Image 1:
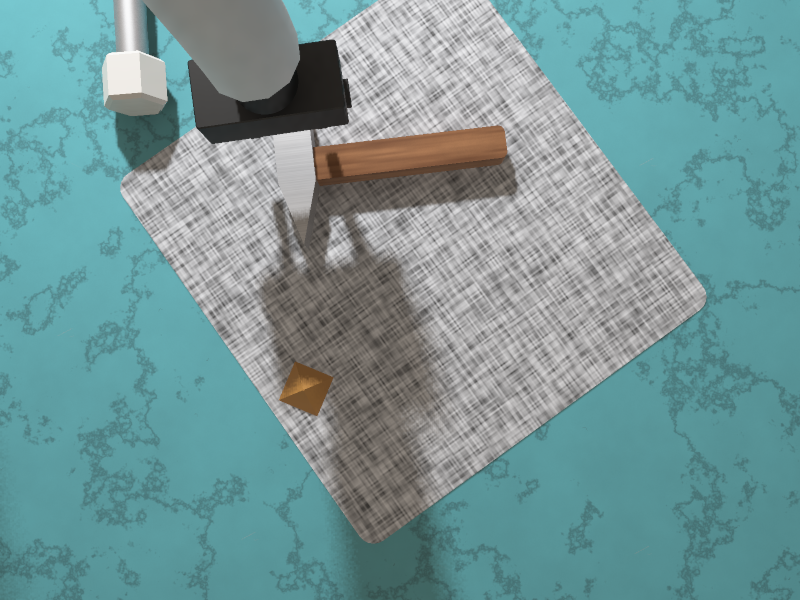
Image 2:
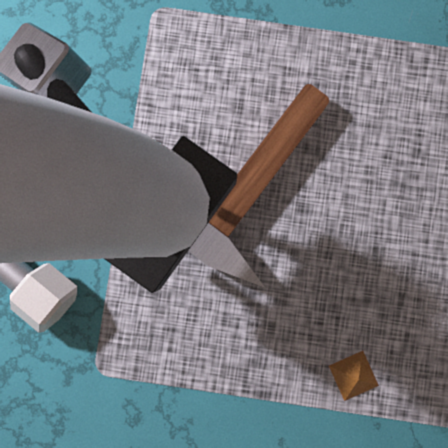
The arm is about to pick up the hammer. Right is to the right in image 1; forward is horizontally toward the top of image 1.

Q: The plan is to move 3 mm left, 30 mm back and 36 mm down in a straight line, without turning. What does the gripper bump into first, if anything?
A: The hammer
